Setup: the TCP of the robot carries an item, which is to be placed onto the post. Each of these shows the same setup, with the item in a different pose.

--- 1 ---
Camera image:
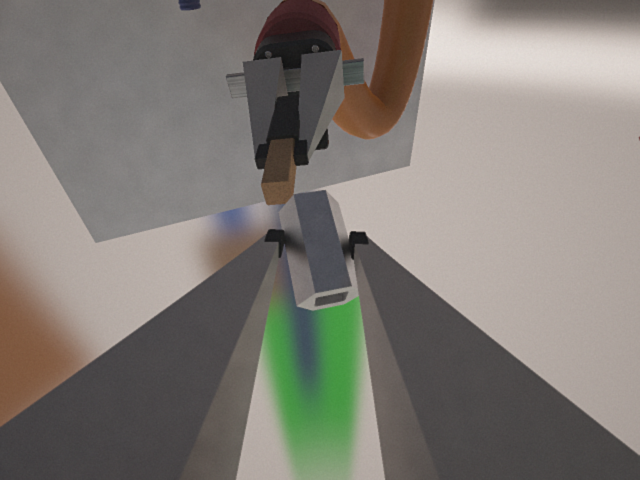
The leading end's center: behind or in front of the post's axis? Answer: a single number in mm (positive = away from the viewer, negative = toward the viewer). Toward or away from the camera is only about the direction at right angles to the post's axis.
1
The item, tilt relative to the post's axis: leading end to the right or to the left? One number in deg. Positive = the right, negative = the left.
-16
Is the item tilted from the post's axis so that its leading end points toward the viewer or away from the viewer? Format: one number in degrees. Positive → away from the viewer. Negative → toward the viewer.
-17
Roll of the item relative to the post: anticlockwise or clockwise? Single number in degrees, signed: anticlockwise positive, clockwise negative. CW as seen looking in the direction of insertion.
-8
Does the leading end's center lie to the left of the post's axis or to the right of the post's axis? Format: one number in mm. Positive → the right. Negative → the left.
15
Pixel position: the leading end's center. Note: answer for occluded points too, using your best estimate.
(308, 206)
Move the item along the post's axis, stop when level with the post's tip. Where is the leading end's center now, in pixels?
(309, 199)

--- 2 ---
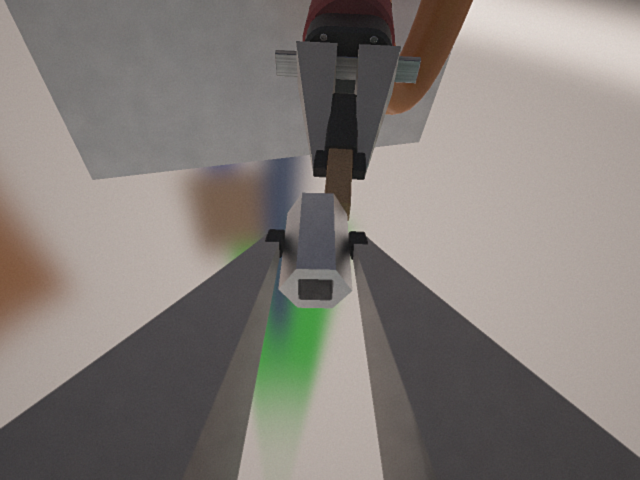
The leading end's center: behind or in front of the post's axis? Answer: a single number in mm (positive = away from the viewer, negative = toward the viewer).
0
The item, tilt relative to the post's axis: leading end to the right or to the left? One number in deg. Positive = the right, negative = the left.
-4
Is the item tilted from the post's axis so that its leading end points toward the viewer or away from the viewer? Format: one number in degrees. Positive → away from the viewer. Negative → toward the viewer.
8
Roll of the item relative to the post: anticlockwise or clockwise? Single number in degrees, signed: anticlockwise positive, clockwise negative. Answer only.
0
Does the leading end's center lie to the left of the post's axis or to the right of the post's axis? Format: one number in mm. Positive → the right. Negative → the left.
-9
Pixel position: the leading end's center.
(317, 213)
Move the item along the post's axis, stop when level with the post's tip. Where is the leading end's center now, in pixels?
(317, 209)

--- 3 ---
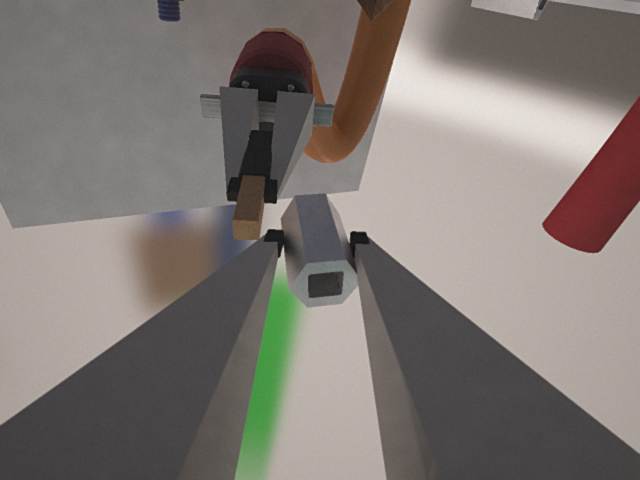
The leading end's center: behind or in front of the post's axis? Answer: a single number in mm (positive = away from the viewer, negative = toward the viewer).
-15
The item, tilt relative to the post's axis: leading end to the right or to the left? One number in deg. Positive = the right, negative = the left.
-6
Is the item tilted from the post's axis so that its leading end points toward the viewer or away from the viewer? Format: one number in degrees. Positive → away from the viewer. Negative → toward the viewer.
5
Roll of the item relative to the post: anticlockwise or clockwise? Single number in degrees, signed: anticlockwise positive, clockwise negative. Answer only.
4
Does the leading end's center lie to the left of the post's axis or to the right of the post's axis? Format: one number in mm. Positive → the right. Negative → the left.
30
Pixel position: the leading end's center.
(310, 215)
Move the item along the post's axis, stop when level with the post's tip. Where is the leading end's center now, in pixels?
(310, 213)
